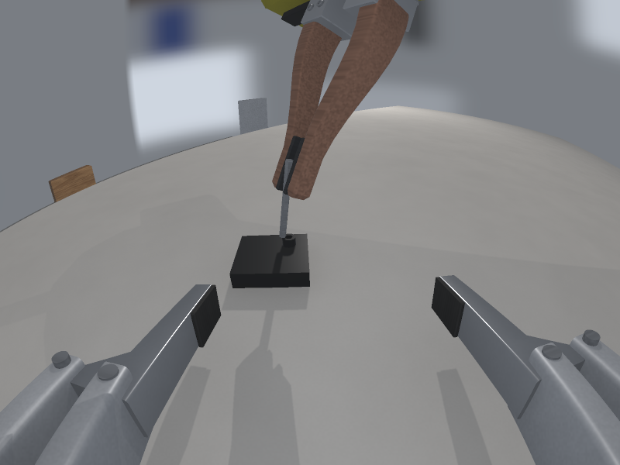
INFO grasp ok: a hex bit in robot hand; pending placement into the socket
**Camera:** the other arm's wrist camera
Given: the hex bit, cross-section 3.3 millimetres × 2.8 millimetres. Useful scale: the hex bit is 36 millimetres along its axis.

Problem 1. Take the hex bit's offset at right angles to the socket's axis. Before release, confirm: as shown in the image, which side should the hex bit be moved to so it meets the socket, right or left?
Right
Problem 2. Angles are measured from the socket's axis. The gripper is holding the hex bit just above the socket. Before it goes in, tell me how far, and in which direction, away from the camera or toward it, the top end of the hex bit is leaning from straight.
5 degrees, toward the camera
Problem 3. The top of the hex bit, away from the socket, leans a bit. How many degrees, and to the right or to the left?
7° to the right
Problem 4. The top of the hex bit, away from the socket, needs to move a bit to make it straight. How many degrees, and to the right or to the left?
7° to the left
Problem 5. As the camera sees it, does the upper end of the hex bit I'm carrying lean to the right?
Yes
